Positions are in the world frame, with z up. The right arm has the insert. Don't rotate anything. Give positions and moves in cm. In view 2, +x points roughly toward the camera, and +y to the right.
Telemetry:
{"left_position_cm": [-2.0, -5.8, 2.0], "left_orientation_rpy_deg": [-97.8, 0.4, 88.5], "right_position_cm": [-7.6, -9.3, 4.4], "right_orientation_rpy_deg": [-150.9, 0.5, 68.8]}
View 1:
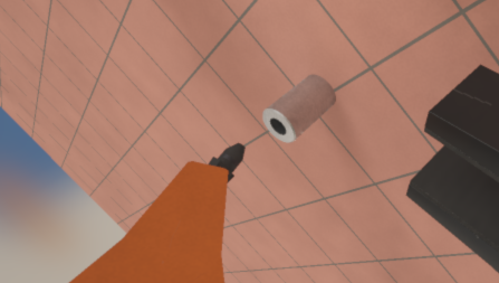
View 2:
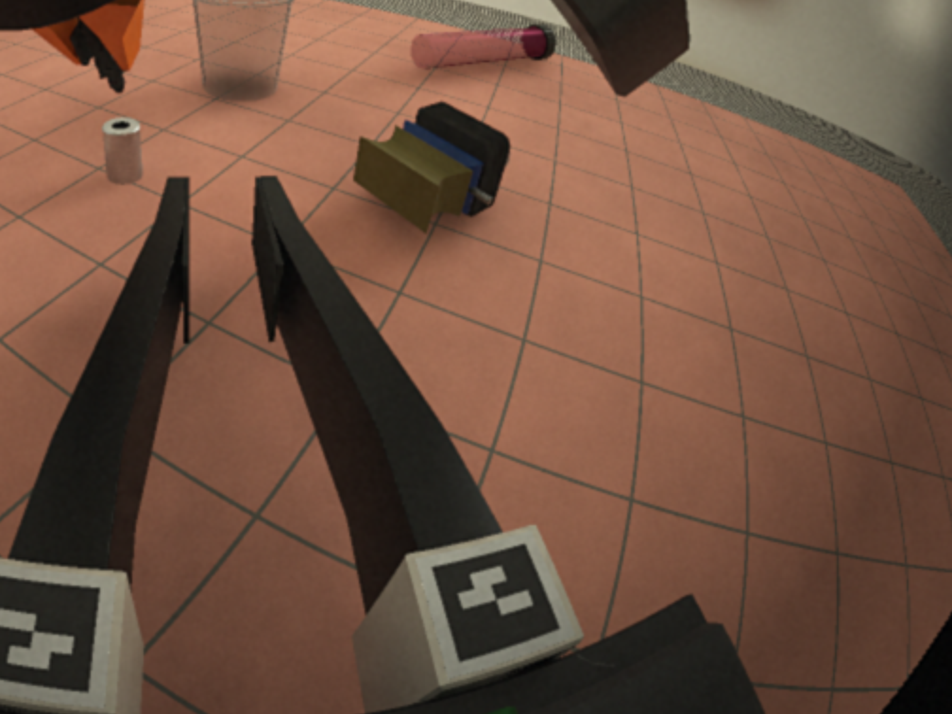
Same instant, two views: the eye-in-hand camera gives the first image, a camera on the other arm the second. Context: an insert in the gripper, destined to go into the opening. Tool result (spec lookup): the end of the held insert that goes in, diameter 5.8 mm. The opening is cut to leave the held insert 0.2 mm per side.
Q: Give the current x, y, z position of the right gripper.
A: [-7.6, -9.3, 4.4]
